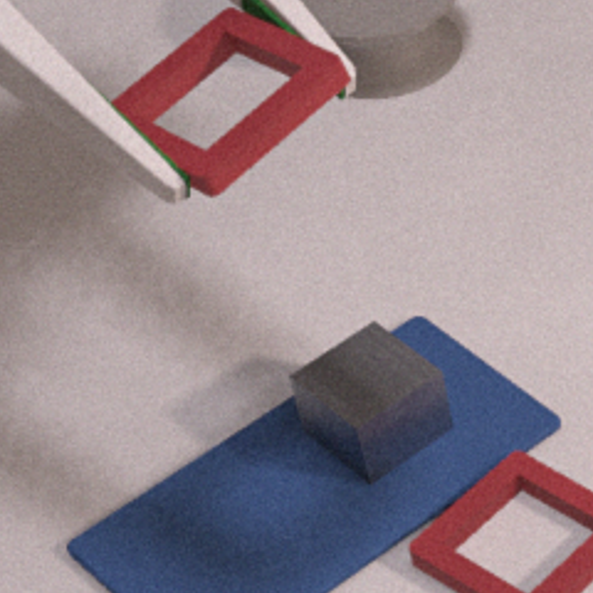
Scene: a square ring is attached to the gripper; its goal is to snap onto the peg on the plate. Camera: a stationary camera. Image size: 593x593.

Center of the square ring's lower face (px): (228, 110)
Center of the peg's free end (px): (365, 373)
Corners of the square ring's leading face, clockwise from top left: (102, 141), (240, 27), (355, 79), (214, 200)
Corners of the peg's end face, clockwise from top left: (288, 375), (374, 320), (442, 371), (356, 429)
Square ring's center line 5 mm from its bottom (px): (216, 91)
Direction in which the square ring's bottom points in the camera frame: [0.22, 0.63, 0.74]
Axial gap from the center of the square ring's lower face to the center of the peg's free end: 90.1 mm
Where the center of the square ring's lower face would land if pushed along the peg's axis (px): (315, 432)
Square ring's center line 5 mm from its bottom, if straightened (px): (222, 90)
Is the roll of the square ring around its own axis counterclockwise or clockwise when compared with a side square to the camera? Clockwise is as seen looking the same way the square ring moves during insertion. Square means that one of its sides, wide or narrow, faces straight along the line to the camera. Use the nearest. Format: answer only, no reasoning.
Counterclockwise
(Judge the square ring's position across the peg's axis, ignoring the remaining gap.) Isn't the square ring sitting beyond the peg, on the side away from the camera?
No
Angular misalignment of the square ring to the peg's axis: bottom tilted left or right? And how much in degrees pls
Right, 13°
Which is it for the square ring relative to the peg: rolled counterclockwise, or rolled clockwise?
Counterclockwise
